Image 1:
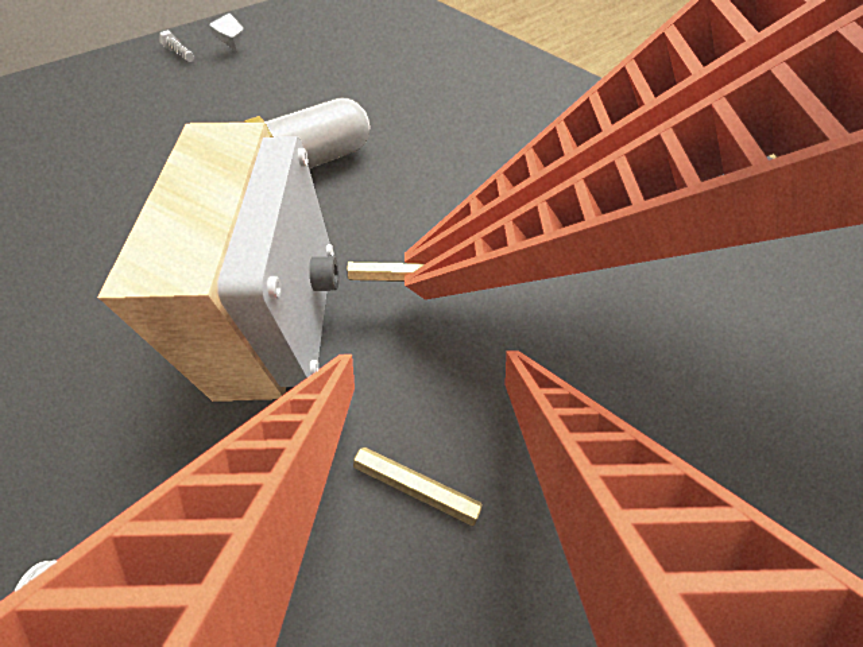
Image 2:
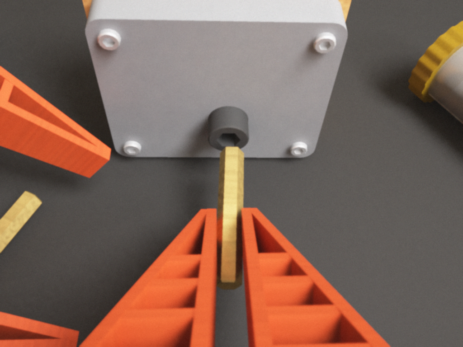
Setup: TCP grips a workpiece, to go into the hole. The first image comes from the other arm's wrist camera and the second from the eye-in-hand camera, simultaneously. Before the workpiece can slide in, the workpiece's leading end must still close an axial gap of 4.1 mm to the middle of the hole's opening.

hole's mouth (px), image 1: (335, 273)
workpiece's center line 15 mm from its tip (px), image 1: (391, 272)
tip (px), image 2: (231, 152)
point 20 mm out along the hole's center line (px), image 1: (394, 271)
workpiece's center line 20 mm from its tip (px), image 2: (230, 215)
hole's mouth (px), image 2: (228, 140)
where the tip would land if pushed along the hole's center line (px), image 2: (231, 140)
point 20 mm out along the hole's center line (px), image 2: (229, 200)
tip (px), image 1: (348, 271)
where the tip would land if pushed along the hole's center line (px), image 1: (336, 271)
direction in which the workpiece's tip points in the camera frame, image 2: [0.02, -0.84, 0.55]
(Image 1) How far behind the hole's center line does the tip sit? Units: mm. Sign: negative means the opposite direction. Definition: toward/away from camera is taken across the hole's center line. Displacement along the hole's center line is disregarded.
0.7
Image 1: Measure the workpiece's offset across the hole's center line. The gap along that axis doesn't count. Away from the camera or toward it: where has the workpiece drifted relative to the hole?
Away from it
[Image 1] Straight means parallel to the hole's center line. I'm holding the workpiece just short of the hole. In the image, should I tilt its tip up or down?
Down
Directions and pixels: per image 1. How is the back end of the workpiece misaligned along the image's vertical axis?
Tilted down
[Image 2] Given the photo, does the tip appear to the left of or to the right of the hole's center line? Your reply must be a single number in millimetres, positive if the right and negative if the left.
0.9
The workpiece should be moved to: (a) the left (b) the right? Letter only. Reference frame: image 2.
a
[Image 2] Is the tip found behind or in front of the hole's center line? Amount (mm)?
0.2 mm behind
